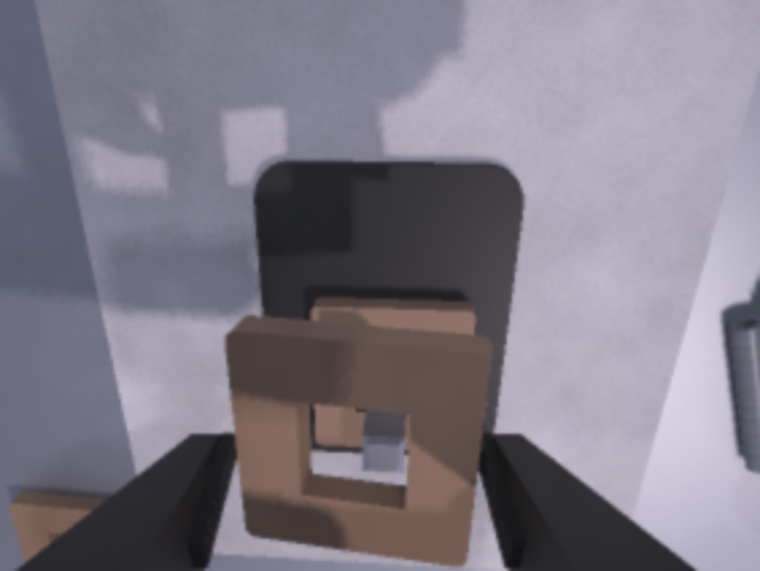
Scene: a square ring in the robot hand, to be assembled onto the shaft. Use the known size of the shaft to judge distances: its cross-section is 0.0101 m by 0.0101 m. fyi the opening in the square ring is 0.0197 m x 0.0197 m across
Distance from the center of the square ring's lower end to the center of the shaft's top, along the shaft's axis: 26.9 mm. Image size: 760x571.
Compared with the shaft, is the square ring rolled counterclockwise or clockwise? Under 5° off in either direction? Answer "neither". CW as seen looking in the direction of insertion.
neither
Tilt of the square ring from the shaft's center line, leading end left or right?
Right
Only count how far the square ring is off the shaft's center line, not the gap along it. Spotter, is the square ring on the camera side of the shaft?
Yes
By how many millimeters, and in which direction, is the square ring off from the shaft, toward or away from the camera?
22 mm toward the camera
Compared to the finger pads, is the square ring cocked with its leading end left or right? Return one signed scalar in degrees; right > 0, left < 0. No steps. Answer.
13
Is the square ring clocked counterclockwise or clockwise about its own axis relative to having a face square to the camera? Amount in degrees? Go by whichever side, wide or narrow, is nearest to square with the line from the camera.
Counterclockwise, 19°
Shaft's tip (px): (382, 458)
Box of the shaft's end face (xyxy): [367, 444, 399, 471]
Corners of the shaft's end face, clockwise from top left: (367, 444), (399, 445), (397, 471), (367, 470)
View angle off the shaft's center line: 33°
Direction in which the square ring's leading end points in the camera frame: [0.22, -0.53, 0.82]
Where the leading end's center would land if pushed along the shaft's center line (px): (371, 371)
